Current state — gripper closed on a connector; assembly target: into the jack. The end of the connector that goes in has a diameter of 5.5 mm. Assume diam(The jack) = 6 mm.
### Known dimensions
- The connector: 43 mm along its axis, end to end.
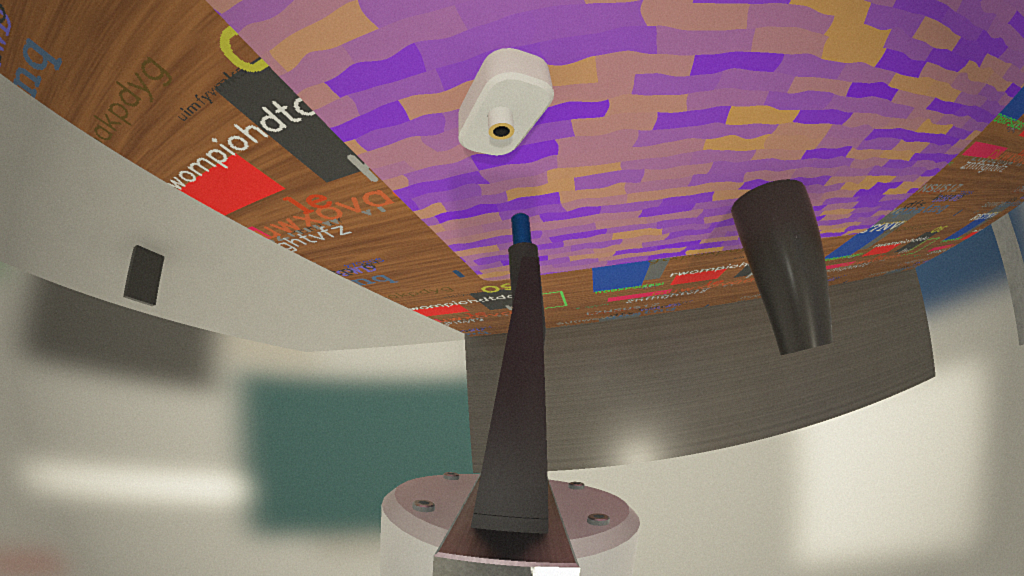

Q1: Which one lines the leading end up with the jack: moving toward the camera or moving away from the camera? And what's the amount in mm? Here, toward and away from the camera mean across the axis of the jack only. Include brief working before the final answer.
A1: Leading end at (519, 215), jack at (501, 131)
Gap along the axis ≈ 35.6 mm
Pushed straight in, it lands at (511, 127)
Its miss has a component of 3.1 px toward the camera
Scale that way ≈ 1.84 px/mm
Offset = 3.1 / 1.84 = 1.7 mm
=> Away, 1.7 mm

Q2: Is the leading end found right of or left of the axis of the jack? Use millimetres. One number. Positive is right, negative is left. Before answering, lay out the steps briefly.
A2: Leading end at (519, 215), jack at (501, 131)
Gap along the axis ≈ 35.6 mm
Pushed straight in, it lands at (511, 127)
Its miss has a component of 10.4 px right
Scale that way ≈ 2.87 px/mm
Offset = 10.4 / 2.87 = 3.6 mm
=> 3.6
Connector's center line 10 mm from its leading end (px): (522, 245)
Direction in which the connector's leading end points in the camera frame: [-0.07, -0.95, 0.32]
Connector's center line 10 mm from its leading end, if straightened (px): (522, 246)
